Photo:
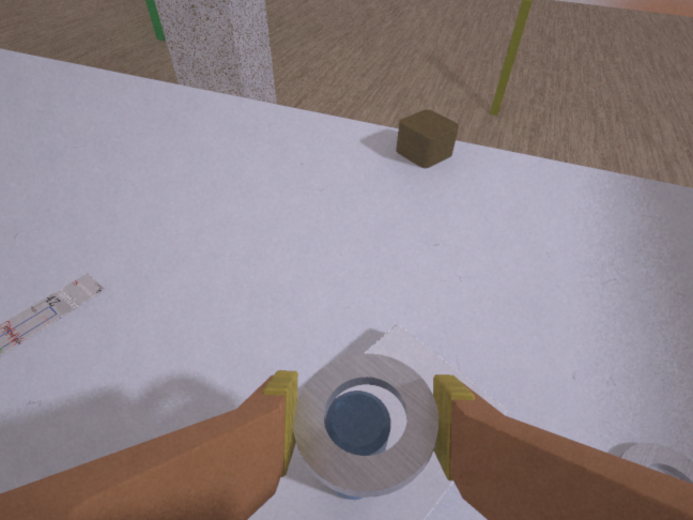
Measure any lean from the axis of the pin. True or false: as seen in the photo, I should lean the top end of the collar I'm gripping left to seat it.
False
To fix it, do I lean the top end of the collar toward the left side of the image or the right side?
Right side
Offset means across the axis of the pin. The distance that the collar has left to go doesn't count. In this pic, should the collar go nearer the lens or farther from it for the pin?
Farther
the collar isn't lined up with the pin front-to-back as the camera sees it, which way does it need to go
back, away from the camera
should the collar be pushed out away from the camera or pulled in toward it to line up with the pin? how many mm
pushed out away from the camera, 2 mm
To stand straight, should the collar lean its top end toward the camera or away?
toward
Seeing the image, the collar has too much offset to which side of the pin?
The right
